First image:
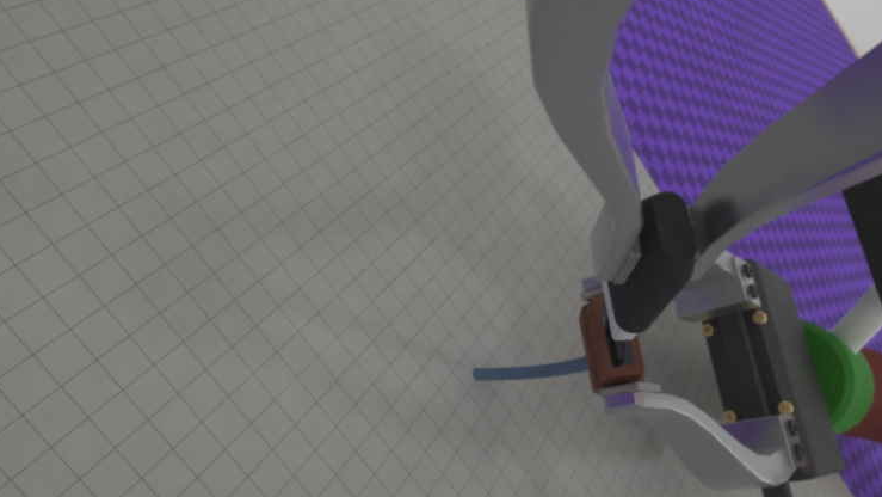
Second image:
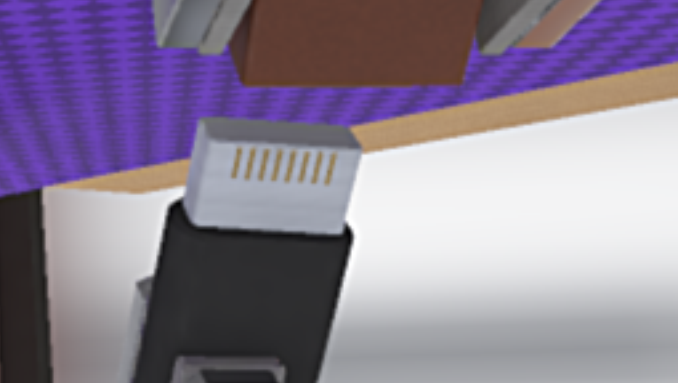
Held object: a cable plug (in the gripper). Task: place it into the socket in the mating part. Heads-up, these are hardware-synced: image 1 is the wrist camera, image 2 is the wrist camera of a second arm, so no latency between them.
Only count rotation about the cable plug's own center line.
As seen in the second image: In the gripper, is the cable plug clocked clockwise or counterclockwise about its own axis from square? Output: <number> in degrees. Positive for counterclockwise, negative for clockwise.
-3
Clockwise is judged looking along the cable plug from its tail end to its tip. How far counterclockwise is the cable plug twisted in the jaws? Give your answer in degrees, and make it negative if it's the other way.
3
